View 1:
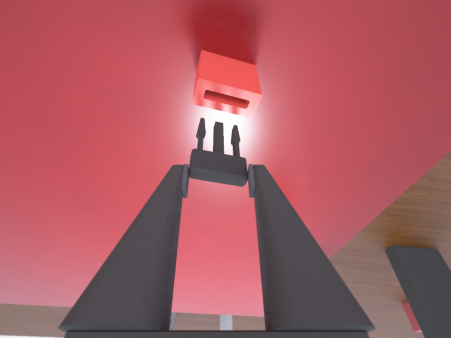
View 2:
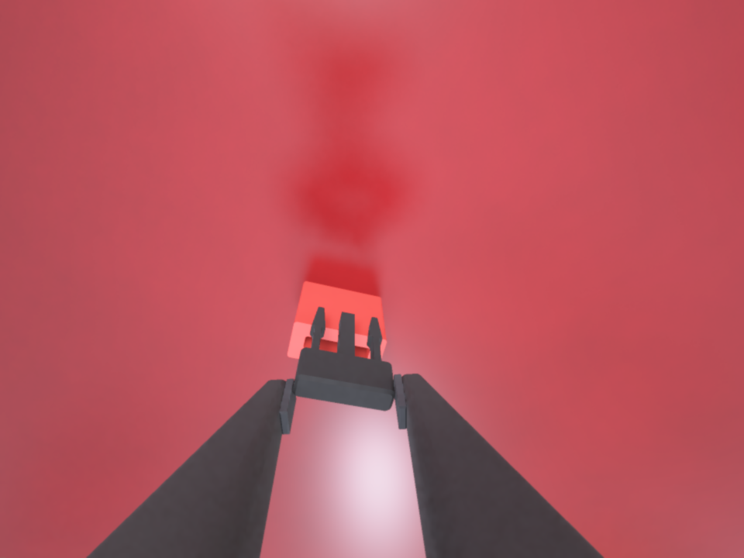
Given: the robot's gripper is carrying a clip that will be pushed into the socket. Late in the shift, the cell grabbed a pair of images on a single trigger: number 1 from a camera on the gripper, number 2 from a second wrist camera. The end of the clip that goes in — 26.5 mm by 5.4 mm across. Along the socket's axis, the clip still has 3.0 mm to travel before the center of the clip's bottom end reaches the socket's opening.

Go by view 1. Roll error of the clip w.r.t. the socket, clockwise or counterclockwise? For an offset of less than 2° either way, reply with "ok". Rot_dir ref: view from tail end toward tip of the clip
ok

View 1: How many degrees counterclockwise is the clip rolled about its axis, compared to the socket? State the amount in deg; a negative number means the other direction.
1

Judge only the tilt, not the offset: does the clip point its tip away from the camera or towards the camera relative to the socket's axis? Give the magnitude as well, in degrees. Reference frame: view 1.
0°

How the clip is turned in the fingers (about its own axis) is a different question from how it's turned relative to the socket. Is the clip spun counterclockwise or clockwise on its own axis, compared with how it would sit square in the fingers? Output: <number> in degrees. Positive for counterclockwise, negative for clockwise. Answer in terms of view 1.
-15

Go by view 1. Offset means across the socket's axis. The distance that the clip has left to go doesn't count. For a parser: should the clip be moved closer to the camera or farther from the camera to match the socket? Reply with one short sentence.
It should be moved closer to the camera.

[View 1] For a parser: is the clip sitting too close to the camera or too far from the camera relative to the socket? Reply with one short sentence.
It is too far from the camera.

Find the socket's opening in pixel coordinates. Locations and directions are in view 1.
[226, 99]

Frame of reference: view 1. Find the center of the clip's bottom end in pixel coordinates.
[218, 124]

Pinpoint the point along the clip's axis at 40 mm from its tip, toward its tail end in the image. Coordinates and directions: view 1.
[218, 171]

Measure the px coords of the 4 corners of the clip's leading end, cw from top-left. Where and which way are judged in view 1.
[200, 117], [237, 125], [235, 131], [198, 124]

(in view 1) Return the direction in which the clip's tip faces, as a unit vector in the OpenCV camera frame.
[-0.01, -0.72, 0.69]

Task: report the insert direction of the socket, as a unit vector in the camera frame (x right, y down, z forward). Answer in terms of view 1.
[0.00, -0.72, 0.69]

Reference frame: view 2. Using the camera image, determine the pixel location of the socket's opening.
[336, 348]

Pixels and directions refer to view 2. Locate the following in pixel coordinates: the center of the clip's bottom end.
[346, 317]

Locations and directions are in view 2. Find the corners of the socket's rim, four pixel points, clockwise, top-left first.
[305, 335], [370, 348], [366, 360], [302, 348]

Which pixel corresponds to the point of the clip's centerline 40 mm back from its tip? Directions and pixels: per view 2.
[344, 384]

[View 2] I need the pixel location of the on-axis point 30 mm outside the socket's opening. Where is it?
[333, 397]

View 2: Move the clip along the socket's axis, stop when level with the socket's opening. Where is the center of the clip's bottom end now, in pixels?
[347, 314]

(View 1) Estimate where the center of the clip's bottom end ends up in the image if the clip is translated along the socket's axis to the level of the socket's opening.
[218, 121]
